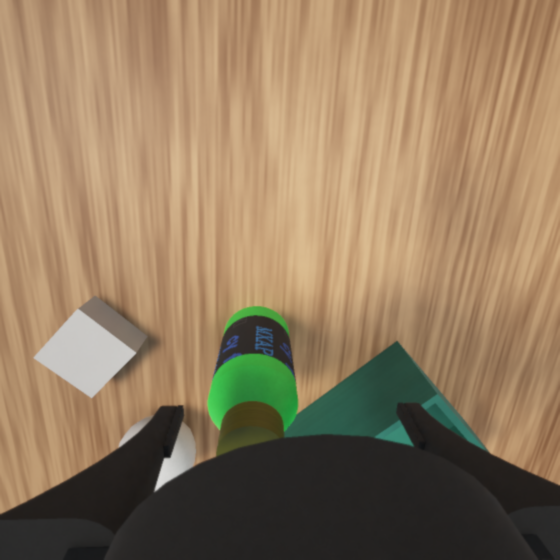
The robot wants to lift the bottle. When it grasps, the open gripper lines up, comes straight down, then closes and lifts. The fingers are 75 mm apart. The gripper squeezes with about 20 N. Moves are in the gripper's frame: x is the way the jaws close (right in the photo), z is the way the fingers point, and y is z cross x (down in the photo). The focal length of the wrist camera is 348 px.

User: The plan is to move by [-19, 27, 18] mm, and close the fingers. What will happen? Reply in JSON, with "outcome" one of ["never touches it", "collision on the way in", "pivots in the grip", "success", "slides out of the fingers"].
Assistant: {"outcome": "success"}

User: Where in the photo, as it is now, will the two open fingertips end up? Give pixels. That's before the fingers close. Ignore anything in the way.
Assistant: [153, 434] and [330, 432]

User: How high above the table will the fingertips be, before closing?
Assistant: 93 mm
